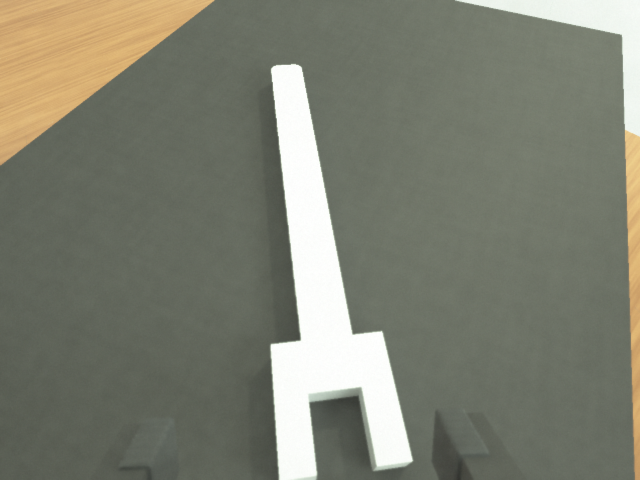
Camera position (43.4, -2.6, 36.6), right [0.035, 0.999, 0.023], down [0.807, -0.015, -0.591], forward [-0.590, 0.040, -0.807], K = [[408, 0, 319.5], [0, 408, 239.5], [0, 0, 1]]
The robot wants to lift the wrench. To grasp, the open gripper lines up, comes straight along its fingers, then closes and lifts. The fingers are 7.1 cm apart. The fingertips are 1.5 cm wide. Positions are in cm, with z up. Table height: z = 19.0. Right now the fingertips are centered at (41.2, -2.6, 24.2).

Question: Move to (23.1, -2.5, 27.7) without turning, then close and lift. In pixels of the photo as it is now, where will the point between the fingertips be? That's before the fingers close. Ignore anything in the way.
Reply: (302, 2)

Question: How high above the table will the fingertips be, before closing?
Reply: 8.7 cm

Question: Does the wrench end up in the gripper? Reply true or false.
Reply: false
